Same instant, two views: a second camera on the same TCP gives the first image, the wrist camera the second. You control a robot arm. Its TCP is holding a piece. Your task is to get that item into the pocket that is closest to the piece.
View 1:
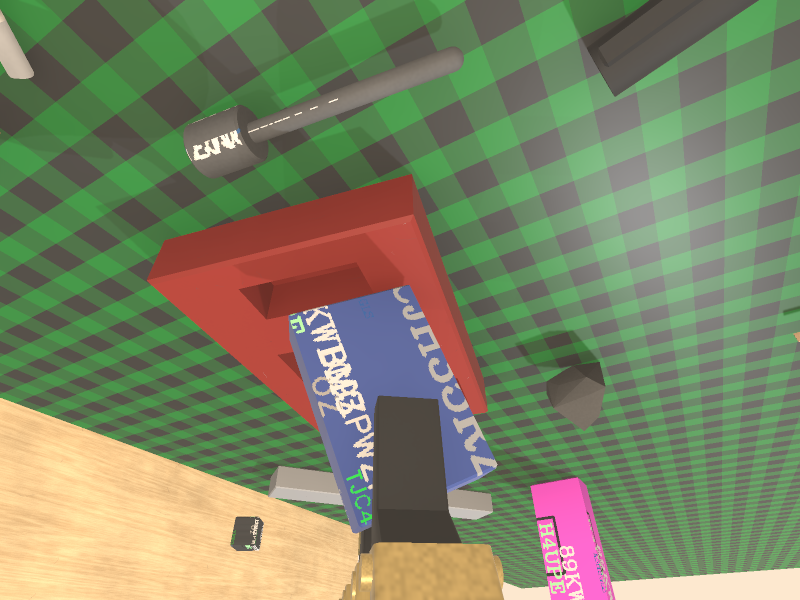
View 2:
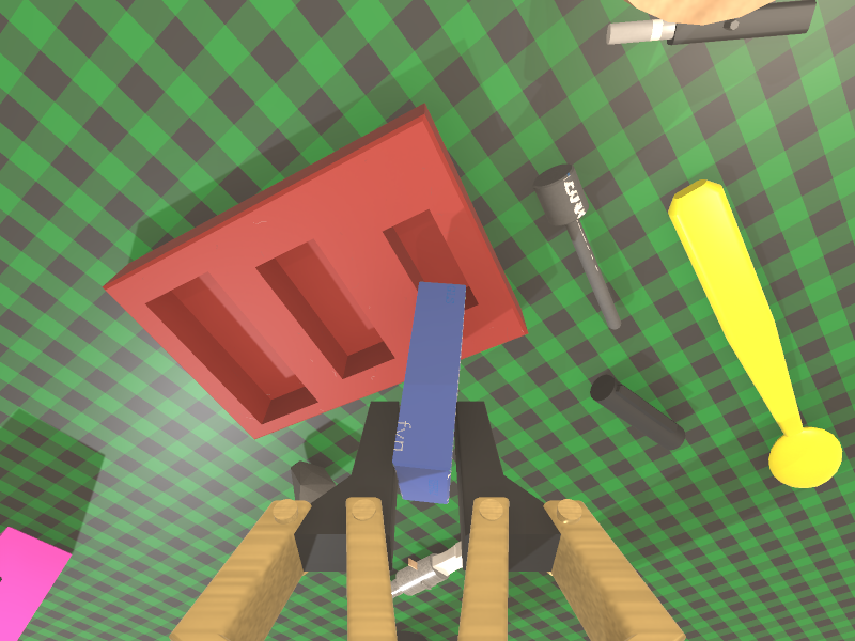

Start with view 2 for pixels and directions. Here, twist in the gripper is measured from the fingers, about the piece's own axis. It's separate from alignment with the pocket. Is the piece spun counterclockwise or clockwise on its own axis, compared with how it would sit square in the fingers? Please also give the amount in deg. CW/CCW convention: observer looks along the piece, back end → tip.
counterclockwise, 1 degree

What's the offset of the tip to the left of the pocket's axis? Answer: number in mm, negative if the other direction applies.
-2.5

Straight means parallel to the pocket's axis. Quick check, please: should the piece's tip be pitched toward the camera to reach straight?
No

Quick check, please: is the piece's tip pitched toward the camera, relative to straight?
Yes

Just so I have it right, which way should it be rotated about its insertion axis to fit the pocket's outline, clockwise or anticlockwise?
Anticlockwise

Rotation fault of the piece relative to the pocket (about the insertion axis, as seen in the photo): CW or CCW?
CW

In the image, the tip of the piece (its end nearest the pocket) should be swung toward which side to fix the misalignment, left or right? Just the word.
left

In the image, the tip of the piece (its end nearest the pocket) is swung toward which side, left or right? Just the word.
right

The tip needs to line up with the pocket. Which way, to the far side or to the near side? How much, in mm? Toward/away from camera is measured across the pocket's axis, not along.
near side, 11.5 mm

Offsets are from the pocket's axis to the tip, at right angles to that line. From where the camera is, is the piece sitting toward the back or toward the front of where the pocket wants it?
back

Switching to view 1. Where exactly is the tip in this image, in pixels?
(349, 310)

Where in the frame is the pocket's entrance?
(308, 293)

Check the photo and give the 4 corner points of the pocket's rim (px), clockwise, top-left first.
(238, 289), (356, 262), (375, 296), (266, 319)

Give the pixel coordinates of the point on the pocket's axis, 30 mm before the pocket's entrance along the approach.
(292, 393)

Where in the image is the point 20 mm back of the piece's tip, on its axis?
(376, 378)

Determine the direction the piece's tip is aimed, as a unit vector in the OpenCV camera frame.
[-0.38, -0.82, 0.43]

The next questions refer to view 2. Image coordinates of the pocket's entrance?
(432, 269)

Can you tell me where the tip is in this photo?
(442, 315)

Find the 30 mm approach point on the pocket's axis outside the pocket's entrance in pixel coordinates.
(433, 327)

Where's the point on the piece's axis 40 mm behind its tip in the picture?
(427, 448)

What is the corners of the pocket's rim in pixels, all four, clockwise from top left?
(382, 231), (429, 208), (478, 304), (435, 322)

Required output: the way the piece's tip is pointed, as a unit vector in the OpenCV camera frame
[0.11, -0.84, 0.54]

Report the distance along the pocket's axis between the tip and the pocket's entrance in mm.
6.9 mm

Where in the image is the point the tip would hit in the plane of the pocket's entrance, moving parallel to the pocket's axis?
(442, 302)

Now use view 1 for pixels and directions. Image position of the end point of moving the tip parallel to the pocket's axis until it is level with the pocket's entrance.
(350, 290)

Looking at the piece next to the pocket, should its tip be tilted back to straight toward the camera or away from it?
Its tip should be tilted back away from the camera.

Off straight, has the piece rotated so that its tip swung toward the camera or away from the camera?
Toward the camera

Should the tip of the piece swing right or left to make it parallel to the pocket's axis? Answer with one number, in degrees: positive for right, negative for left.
24
